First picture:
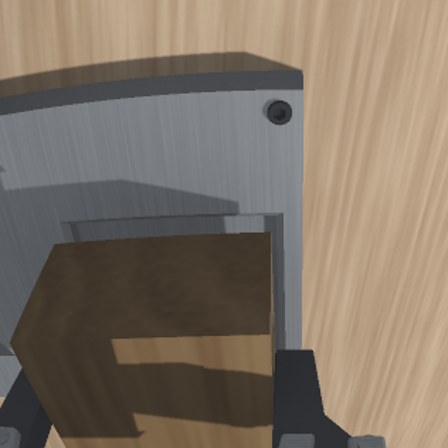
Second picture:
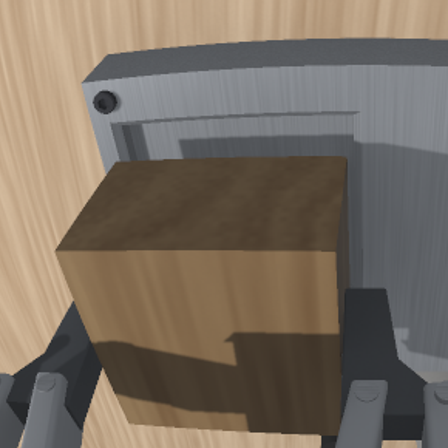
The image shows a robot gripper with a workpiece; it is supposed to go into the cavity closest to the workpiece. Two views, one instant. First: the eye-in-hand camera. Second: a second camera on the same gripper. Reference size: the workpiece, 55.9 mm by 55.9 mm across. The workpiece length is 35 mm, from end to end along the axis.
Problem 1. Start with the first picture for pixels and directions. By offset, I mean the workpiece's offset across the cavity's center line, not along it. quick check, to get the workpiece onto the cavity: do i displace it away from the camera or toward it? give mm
away from the camera, 3.5 mm
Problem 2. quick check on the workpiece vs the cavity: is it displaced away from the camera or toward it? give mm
toward the camera, 3.5 mm
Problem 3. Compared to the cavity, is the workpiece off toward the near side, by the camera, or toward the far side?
Toward the near side, 3.5 mm.
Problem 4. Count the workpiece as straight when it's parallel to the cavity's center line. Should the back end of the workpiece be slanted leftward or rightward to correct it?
It should be slanted leftward.
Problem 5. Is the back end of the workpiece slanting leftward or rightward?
It slants rightward.
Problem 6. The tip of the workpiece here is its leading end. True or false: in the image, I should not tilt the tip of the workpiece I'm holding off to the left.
True
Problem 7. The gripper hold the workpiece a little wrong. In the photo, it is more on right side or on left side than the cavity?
Left side
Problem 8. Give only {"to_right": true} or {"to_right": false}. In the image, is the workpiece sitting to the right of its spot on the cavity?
{"to_right": false}
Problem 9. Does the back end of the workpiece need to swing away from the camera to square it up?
No
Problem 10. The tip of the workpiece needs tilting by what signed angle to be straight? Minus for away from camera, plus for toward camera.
-2°
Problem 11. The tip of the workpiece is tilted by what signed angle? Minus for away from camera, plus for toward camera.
+2°
